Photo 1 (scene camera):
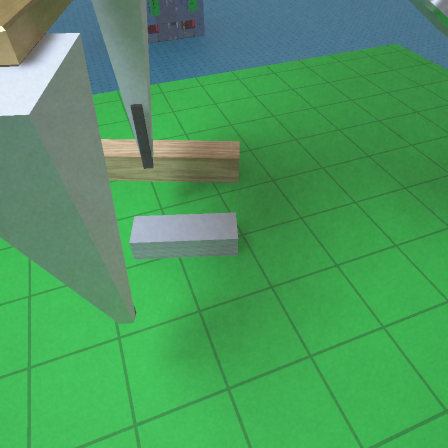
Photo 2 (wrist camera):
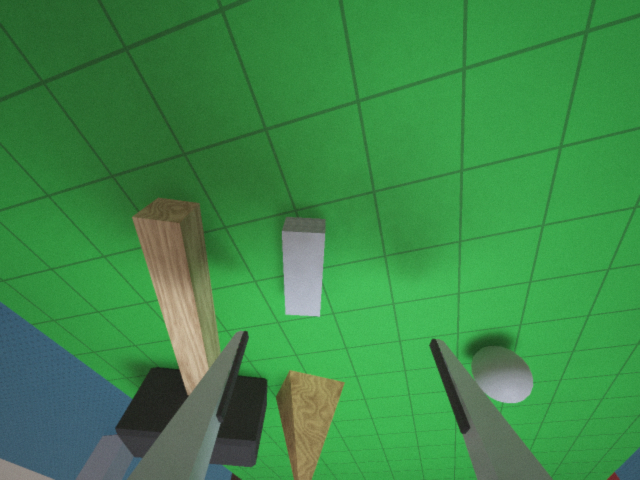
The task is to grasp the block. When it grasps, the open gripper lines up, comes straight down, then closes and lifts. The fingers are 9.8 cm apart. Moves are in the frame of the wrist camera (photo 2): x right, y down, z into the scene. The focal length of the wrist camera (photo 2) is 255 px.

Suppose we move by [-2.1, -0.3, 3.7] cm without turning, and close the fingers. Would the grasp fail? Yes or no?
Yes
